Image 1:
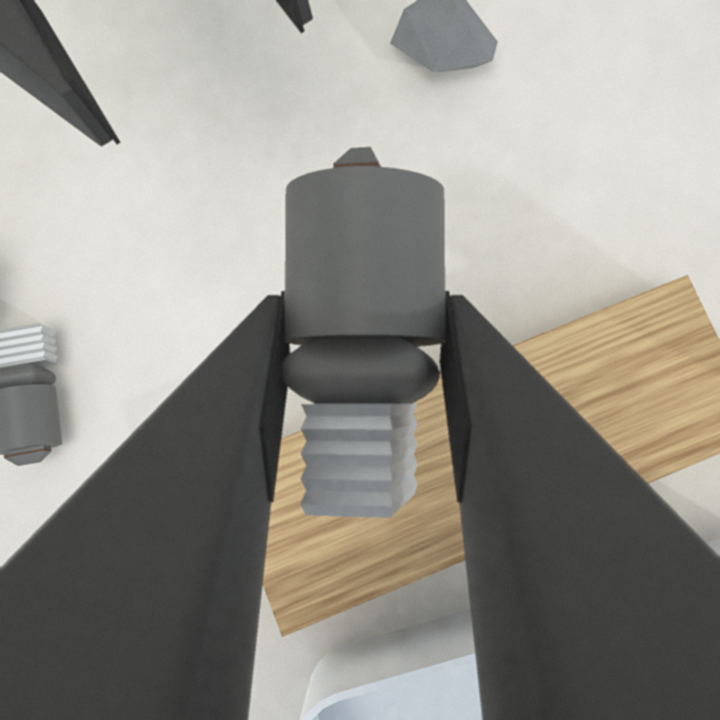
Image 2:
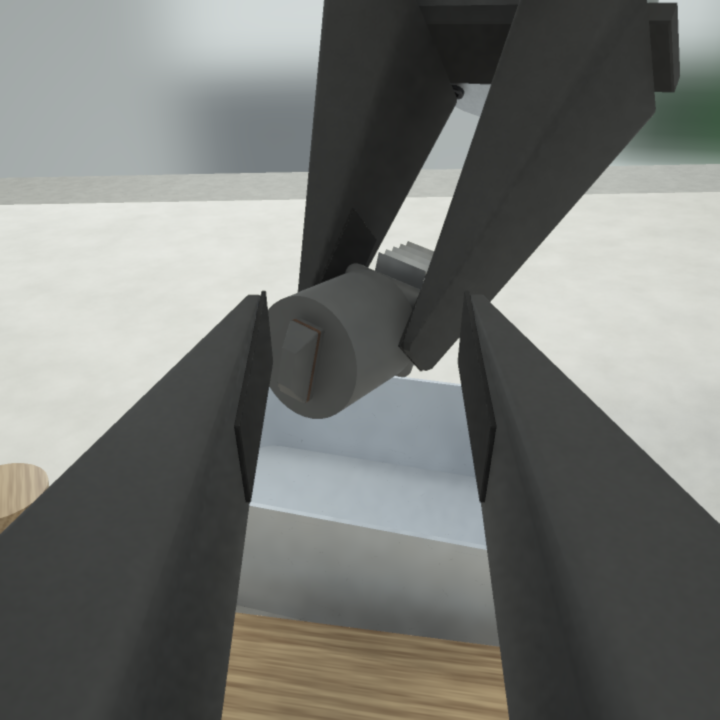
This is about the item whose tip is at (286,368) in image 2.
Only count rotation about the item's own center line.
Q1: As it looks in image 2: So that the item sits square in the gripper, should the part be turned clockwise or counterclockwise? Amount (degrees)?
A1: 11.1 degrees counterclockwise
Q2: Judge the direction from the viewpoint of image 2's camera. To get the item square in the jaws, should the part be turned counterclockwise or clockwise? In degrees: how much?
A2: 11.1 degrees counterclockwise
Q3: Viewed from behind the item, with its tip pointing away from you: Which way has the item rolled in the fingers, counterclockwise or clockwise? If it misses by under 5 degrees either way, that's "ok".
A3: counterclockwise
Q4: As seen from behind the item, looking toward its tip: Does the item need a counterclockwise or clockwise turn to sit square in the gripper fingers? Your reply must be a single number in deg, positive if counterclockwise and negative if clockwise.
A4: -11.1
